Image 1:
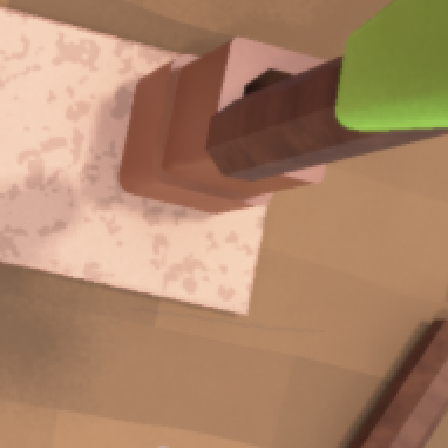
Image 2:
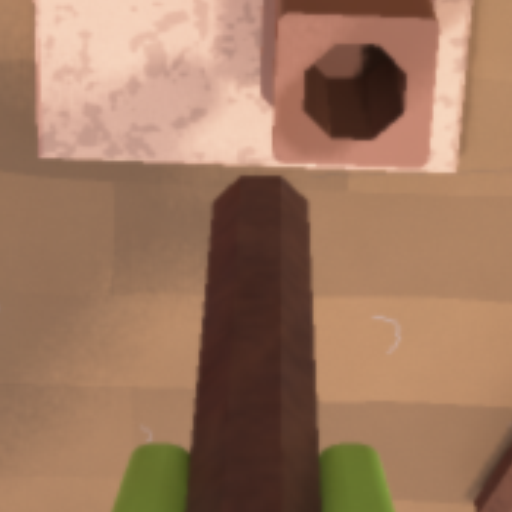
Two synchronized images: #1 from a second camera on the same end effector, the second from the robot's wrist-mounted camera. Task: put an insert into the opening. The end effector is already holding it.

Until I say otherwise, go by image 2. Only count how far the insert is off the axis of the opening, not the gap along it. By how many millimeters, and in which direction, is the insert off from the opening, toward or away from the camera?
9.5 mm away from the camera

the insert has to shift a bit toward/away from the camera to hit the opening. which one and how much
toward, 9.5 mm

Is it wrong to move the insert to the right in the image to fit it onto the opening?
No
